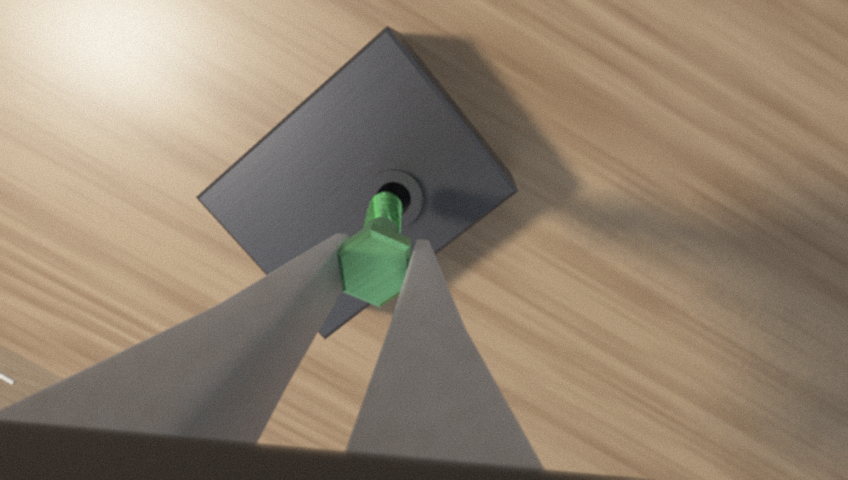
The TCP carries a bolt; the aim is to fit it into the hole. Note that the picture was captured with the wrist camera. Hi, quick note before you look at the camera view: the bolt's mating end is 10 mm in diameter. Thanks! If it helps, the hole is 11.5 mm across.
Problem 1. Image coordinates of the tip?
(385, 207)
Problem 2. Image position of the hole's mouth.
(393, 199)
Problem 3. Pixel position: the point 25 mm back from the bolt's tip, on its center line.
(381, 234)
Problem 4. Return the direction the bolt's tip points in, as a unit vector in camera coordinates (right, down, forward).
[-0.02, -0.32, 0.95]
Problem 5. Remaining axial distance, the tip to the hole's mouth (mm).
Can't tell exactly when looking along the axis: probably 15 to 36 mm. A look from the side would help.
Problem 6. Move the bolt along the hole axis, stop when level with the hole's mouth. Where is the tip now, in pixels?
(393, 195)
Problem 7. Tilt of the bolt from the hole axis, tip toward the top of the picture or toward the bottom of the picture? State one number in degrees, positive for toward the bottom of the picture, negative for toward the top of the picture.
-3
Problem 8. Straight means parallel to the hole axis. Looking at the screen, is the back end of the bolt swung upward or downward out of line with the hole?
downward
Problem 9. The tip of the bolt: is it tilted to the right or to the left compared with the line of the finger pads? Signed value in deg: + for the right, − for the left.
-5
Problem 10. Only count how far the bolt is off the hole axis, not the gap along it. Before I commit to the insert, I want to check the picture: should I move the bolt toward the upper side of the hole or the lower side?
Move it toward the lower side in the picture.
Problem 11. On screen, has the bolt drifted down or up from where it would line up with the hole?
Up
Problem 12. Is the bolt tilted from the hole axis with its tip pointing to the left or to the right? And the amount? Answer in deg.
Left, 5°
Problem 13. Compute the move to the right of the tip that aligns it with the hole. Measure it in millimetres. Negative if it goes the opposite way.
0
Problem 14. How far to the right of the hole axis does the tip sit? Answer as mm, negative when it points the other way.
0
